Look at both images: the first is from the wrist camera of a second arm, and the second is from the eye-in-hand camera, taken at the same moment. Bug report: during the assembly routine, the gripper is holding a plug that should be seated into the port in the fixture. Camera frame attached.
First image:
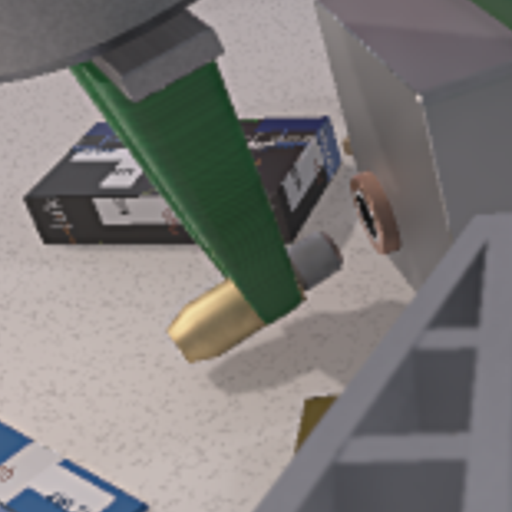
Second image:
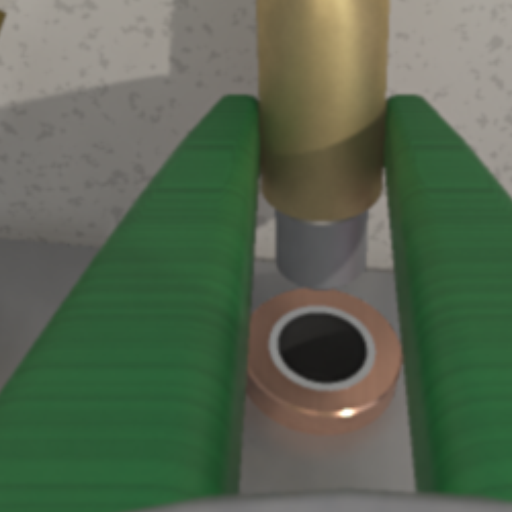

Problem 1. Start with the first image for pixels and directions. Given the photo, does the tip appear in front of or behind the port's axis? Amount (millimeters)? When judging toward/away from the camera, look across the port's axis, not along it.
Behind, 1 mm

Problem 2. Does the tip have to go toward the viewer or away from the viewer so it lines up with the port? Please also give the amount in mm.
Toward, 1 mm

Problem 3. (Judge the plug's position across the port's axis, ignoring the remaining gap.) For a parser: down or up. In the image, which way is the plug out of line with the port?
down

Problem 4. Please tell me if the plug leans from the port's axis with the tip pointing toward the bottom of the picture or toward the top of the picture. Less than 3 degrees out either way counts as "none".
Up

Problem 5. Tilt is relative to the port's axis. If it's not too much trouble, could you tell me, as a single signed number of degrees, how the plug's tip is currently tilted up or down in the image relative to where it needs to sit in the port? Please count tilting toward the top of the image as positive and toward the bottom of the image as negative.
+12°
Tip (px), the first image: [334, 246]
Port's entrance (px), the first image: [367, 216]
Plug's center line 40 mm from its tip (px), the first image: [203, 330]
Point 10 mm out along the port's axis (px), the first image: [332, 229]
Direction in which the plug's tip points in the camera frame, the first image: [0.78, -0.54, 0.31]
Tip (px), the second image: [321, 271]
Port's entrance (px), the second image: [322, 346]
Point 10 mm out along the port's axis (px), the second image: [331, 299]
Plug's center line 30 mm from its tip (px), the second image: [322, 78]
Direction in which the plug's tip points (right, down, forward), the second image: [0.00, 0.85, 0.53]
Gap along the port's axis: 11 mm
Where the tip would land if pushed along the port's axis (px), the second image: [311, 323]
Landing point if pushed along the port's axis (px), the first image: [372, 232]

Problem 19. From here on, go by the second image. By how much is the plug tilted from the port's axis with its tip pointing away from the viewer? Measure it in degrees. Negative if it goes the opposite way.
-8

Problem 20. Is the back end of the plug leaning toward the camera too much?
No
